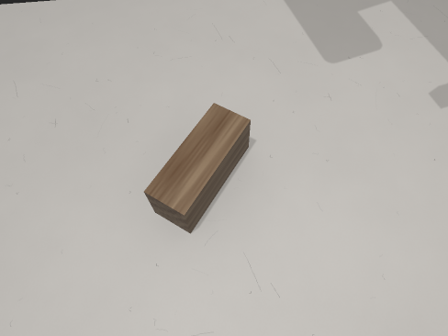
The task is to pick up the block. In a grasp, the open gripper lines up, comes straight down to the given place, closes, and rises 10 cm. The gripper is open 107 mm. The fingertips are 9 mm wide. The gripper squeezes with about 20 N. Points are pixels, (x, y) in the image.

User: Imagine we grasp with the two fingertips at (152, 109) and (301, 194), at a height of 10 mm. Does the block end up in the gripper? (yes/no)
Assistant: yes
